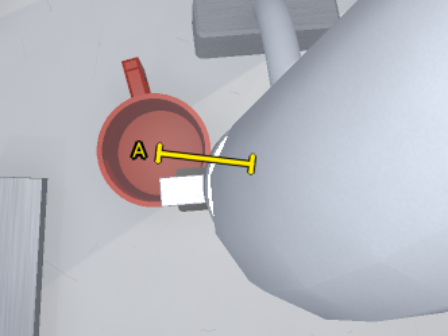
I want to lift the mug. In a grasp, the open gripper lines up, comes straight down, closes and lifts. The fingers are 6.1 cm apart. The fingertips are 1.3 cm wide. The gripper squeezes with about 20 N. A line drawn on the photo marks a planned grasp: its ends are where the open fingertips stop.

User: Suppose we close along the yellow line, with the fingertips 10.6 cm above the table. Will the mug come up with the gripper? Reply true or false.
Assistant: false
